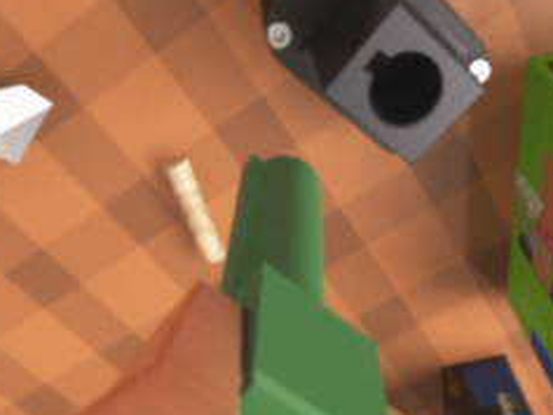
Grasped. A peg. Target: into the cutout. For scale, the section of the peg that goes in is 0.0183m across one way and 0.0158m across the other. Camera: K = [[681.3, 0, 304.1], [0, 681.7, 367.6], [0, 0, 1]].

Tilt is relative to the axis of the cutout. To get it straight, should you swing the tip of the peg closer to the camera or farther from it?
closer
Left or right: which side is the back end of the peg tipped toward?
Left
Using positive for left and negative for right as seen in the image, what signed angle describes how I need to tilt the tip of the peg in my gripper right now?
4°
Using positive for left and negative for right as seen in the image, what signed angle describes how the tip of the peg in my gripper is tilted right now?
-4°
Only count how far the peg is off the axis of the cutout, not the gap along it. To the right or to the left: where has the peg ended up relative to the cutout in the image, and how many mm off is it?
To the left, 32.0 mm
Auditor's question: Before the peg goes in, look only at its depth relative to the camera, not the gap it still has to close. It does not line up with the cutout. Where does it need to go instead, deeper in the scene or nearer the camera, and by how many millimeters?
Nearer the camera, 6.3 mm
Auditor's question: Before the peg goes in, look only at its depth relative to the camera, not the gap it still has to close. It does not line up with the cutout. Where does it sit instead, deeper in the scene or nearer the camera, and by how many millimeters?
Deeper in the scene, 6.3 mm
